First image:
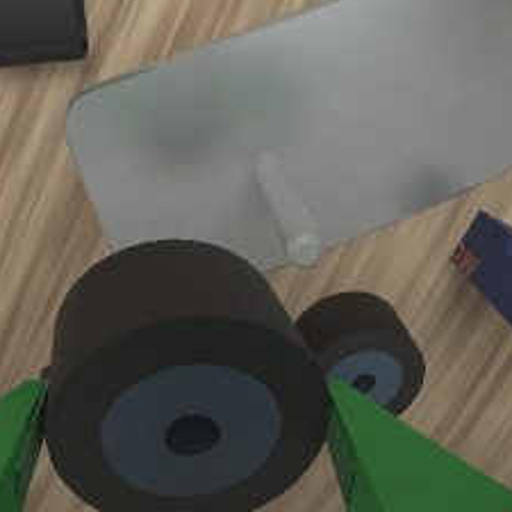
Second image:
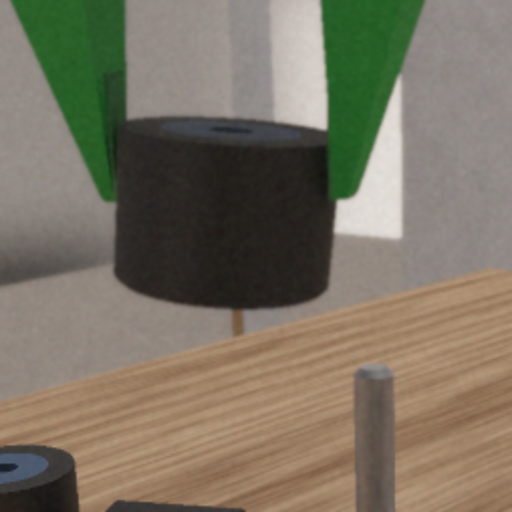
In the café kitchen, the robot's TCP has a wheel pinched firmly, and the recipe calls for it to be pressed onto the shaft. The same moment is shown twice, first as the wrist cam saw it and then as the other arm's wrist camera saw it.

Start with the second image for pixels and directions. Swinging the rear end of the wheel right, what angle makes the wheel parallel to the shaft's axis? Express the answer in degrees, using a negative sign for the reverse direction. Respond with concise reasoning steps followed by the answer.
Leading end at (220, 282)
20 mm back along its center line: (230, 140)
If it were straight, that would be at (212, 139)
The difference has a component of 18.2 px right
At about 7.24 px/mm, that's 18.2 / 7.24 = 2.5 mm
Its rear end leans asin(2.5 / 20) = 7° that way, so its leading end points left
Answer: -7
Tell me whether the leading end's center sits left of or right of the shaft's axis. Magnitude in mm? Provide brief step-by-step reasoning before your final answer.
Leading end at (220, 282), shaft at (373, 366)
Gap along the axis ≈ 13.2 mm
Pushed straight on, it lands at (225, 370)
Its miss has a component of 148.1 px left
Scale that way ≈ 6.9 px/mm
Offset = 148.1 / 6.9 = 21.5 mm
Answer: 21.5 mm left
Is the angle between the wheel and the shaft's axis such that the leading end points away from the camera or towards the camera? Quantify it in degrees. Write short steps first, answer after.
If it were straight, the wheel would be seen about 79° from end-on
It's seen about 76° from end-on
Its rear end leans 79 - 76 = 3° towards the camera, so its leading end points away from the camera
Answer: 3° away
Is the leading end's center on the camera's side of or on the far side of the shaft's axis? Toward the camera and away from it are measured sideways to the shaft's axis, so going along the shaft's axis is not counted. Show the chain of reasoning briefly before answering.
The second image: leading end at (220, 282), shaft at (373, 366)
The first image: leading end at (169, 339), shaft at (306, 254)
Let g be the gap along the axis, d the offset away from the second image's camera, and s the offset to the right in the second image
s ≈ -21.5 mm
In the second image it looks 12.6 mm out along the axis: 0.96 g + 0.26 d + 0.02 s = 12.6
In the first image it looks 3.8 mm out along the axis: 0.44 g - 0.9 d + 0.04 s = 3.8
Solving: g = 13.2 mm, d = 1.3 mm
Answer: Far side
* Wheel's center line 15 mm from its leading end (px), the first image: (184, 402)
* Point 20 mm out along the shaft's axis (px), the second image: (371, 227)
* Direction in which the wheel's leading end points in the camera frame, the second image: [-0.05, 0.93, 0.36]
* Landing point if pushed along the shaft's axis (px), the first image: (171, 295)
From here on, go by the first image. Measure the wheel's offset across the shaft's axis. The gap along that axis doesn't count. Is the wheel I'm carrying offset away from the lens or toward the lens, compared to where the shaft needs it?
It's offset away from the lens.
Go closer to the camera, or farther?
Closer.
